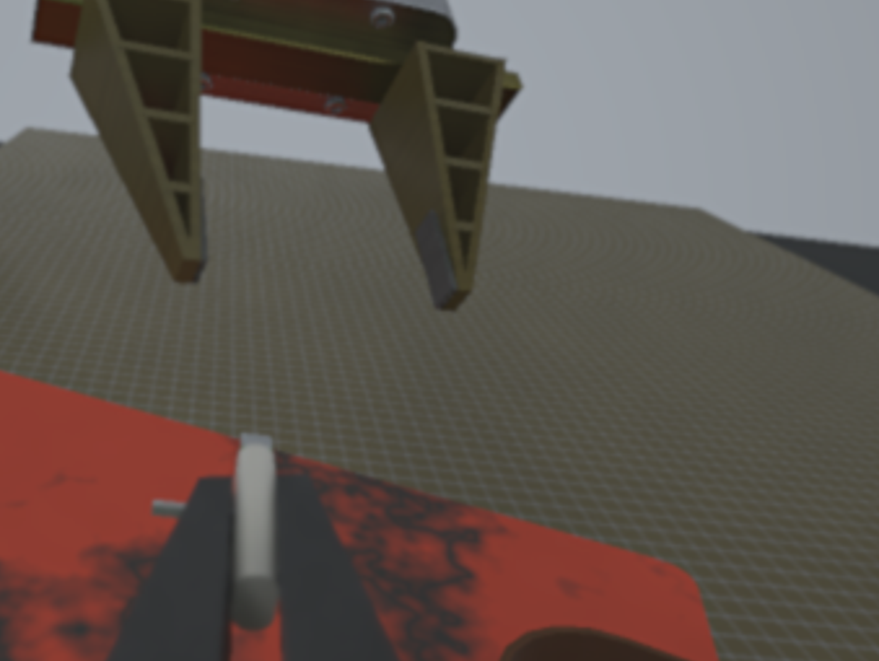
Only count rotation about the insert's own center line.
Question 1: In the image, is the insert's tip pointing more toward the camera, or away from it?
away
